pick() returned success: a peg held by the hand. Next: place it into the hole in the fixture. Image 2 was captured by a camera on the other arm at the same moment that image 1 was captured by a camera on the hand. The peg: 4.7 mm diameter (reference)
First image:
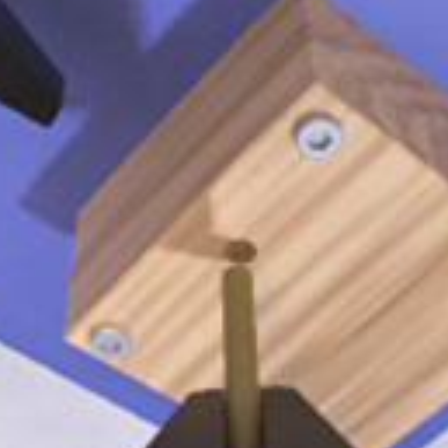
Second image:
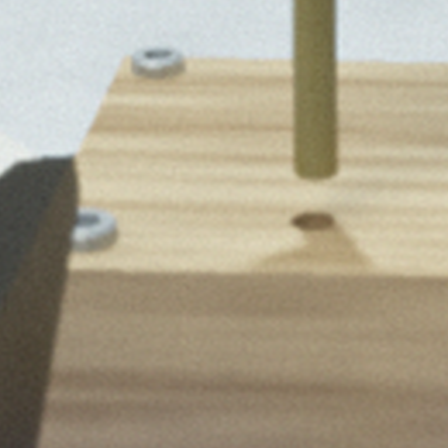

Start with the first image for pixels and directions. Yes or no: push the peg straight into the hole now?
No. Move the peg 1 mm right. Then slide it straight in.
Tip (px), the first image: x=236, y=277
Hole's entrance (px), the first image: x=240, y=251
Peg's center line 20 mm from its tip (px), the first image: x=241, y=374
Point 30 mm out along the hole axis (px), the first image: x=247, y=395
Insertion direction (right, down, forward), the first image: [-0.08, -0.71, 0.70]
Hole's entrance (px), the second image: x=313, y=221
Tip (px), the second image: x=316, y=171
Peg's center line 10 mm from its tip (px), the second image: x=315, y=82
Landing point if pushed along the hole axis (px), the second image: x=316, y=223
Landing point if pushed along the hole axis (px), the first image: x=235, y=251
